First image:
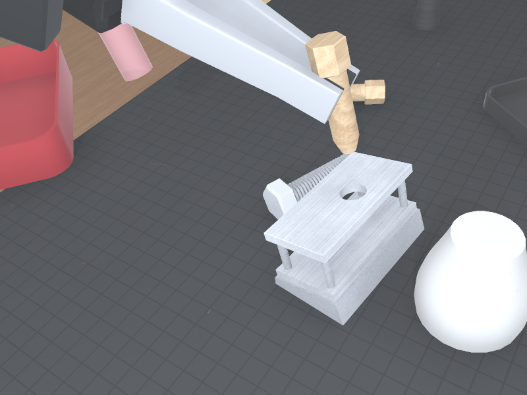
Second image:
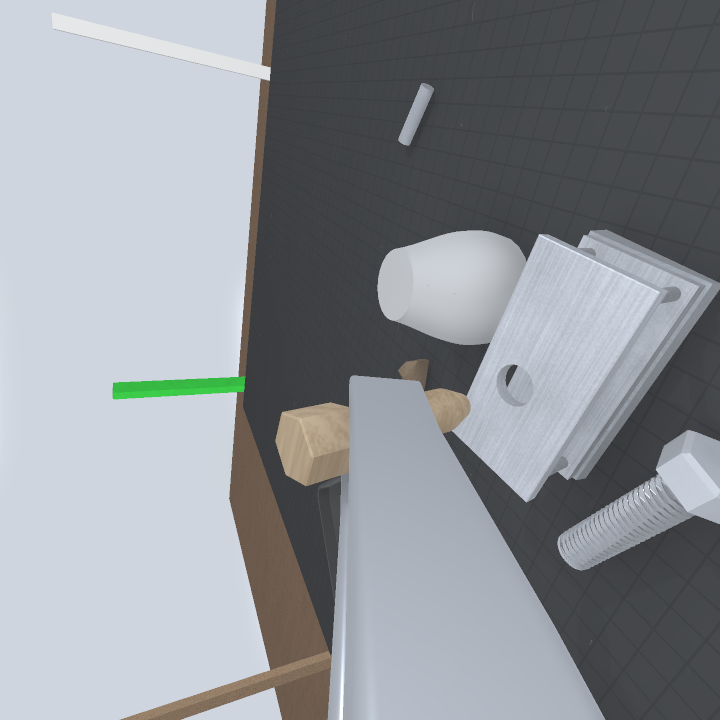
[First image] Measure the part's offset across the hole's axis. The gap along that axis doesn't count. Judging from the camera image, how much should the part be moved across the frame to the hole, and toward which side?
2.1 mm toward the left

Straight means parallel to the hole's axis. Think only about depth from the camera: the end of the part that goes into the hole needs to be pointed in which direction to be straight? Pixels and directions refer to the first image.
Toward the camera

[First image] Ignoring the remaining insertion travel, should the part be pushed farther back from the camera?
No.

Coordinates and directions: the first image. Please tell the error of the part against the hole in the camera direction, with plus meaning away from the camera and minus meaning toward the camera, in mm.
+1.8 mm

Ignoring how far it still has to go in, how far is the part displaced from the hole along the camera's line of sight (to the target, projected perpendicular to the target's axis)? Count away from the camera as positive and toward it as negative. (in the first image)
+1.8 mm
